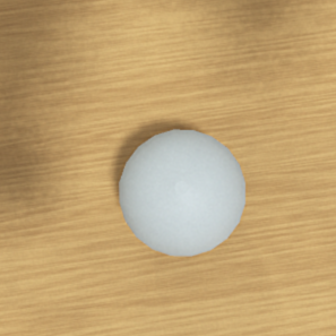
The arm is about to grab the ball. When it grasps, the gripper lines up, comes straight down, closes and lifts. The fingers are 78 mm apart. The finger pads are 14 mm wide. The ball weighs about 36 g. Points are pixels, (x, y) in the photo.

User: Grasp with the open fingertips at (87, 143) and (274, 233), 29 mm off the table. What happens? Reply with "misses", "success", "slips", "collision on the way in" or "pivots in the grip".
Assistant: success
